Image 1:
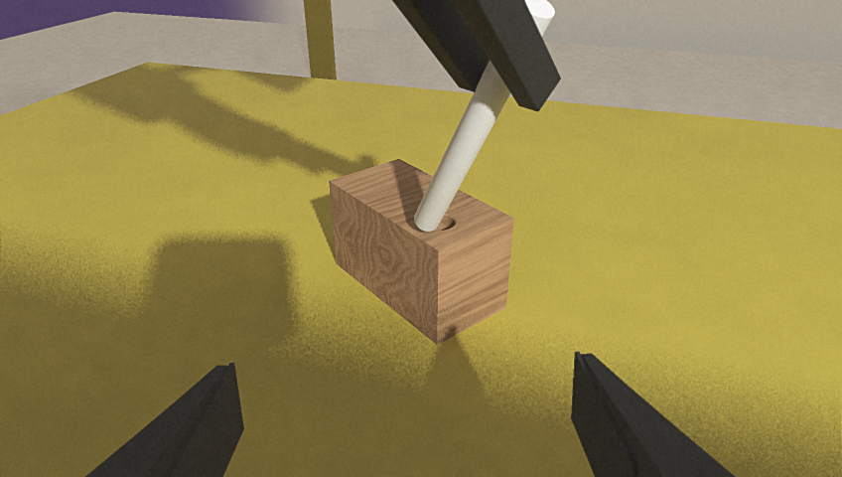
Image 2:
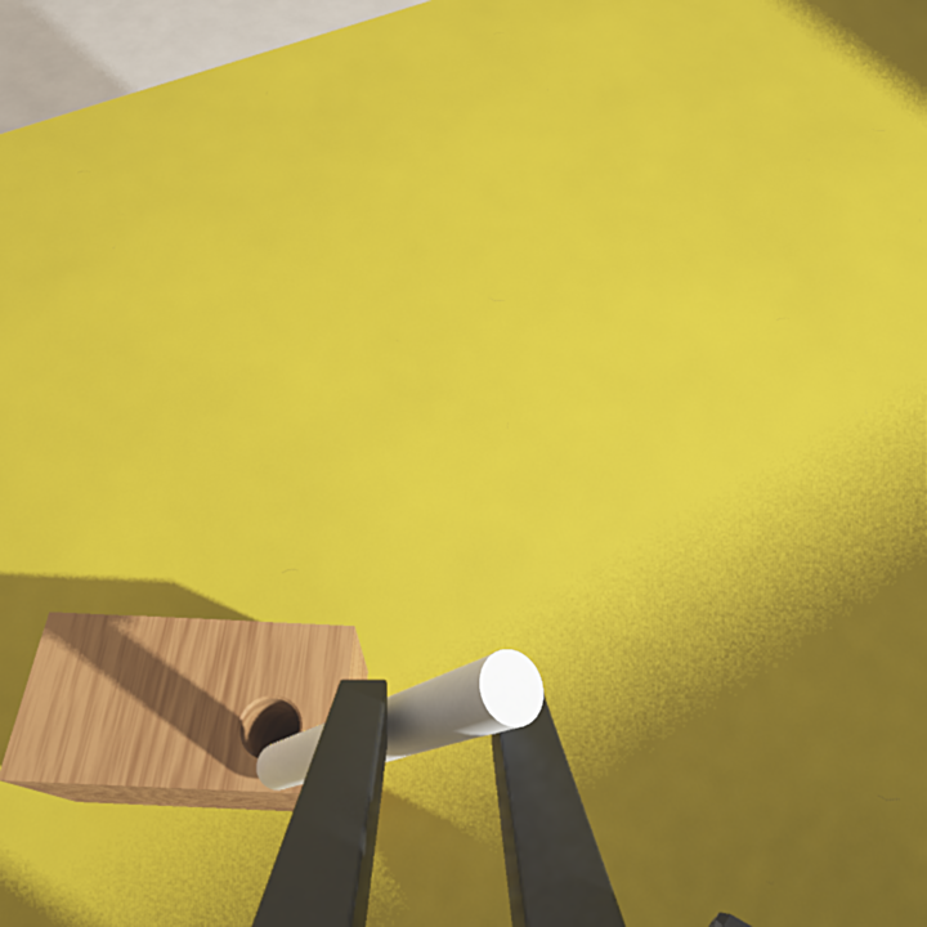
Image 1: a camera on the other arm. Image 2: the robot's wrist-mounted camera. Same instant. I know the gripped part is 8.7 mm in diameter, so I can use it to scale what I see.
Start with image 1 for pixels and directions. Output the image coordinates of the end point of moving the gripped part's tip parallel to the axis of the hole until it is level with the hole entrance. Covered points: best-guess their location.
(425,232)
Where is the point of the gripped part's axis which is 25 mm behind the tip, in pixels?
(450,174)
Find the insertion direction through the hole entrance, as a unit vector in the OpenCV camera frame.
[0.00, 0.86, 0.51]
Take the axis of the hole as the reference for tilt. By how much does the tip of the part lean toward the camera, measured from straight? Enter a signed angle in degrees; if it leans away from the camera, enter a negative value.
-23°
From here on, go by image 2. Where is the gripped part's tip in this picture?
(276,766)
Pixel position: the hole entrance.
(269,727)
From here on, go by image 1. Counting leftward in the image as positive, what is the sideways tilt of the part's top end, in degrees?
-18°
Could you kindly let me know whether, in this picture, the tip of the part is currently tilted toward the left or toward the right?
The tip is tilted toward the left.
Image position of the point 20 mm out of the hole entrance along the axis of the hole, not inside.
(437,168)
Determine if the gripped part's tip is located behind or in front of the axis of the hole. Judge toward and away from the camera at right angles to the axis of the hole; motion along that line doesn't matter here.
in front
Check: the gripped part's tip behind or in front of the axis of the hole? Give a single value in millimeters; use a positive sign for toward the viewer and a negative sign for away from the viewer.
7.8
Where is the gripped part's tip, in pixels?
(425,222)
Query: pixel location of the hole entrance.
(437,221)
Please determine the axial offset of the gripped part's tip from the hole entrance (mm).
4.0
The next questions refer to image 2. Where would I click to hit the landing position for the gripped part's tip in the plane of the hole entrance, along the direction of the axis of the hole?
(280,769)
